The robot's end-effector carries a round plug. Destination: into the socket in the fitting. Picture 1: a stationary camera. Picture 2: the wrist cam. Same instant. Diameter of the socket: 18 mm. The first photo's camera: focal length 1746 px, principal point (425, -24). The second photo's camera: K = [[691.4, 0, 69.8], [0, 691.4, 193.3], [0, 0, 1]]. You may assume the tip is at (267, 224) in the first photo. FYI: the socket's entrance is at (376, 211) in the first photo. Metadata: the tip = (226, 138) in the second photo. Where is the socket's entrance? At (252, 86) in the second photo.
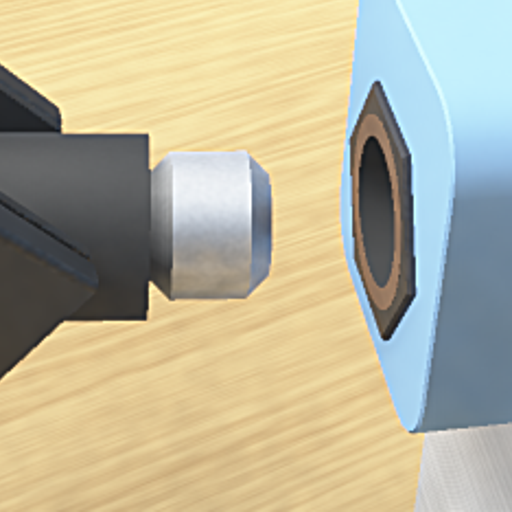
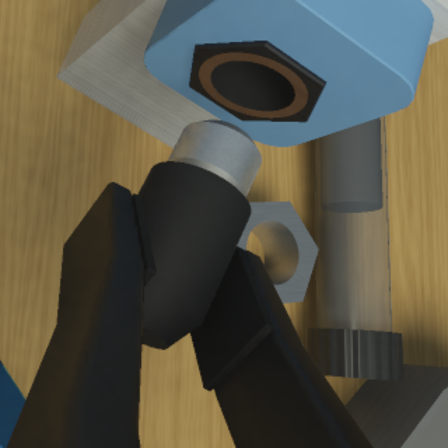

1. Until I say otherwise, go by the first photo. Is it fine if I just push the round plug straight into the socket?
Not yet. Tilt the round plug's back end 3.4° toward the bottom of the picture and 4.6° toward the viewer, pivoting on its tip. Shift the round plug 1 mm toward the top of the picture and 2 mm toward the viewer. Then guide it straight in.
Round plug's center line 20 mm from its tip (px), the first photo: (95, 226)
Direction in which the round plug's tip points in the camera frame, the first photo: [0.98, 0.01, 0.18]
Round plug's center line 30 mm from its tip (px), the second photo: (166, 261)
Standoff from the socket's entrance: 13 mm
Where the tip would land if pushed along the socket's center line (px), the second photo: (244, 86)
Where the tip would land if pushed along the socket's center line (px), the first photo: (373, 216)
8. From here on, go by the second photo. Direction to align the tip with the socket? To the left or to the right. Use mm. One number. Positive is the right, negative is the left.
1
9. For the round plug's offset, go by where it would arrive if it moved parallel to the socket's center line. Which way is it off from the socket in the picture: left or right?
Left
